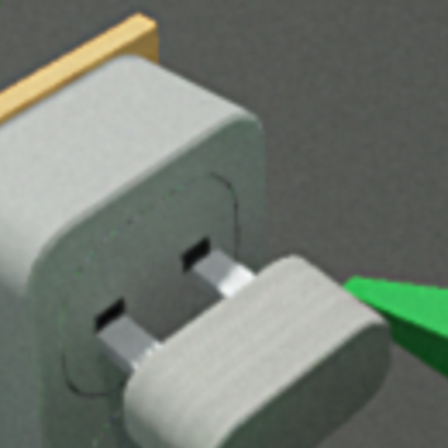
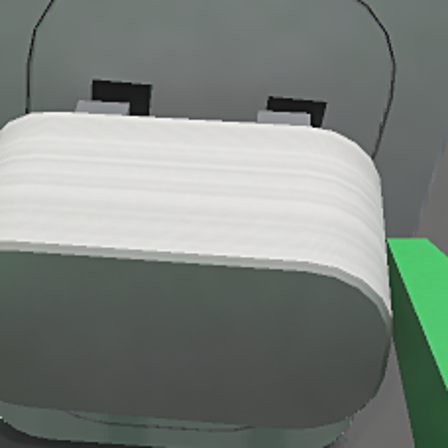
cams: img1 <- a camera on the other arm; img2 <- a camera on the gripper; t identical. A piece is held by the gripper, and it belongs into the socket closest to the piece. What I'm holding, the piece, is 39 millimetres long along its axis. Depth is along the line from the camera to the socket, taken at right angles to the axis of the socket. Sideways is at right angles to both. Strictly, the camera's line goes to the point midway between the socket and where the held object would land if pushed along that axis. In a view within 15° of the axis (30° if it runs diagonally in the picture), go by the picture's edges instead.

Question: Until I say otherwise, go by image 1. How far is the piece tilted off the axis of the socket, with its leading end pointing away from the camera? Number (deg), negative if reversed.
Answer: +1
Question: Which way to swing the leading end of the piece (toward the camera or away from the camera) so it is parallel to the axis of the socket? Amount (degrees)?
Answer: toward, 1°
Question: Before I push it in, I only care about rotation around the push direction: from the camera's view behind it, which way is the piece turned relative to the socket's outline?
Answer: Counterclockwise
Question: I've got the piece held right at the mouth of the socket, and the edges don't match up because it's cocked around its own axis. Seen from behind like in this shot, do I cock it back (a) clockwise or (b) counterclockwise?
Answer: a
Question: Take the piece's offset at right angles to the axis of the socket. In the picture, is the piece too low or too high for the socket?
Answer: It's too low in the picture.
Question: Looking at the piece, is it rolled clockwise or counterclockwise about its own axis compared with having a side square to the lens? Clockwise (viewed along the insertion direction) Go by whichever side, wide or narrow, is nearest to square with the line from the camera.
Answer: clockwise
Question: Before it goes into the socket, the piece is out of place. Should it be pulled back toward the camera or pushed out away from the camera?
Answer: Pushed out
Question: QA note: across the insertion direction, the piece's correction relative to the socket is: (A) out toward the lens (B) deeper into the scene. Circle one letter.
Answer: B
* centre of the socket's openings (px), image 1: [154, 285]
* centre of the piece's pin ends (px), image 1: [158, 296]
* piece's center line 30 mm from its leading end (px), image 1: [267, 385]
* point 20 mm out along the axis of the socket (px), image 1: [233, 331]
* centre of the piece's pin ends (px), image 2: [193, 118]
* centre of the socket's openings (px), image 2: [207, 109]
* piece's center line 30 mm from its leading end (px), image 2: [166, 278]
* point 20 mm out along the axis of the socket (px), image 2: [214, 198]
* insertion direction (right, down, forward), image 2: [0.00, -0.63, 0.77]
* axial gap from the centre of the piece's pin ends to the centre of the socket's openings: 3 mm
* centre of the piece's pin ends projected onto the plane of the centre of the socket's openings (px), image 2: [193, 107]
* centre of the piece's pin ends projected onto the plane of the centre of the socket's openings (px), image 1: [146, 290]
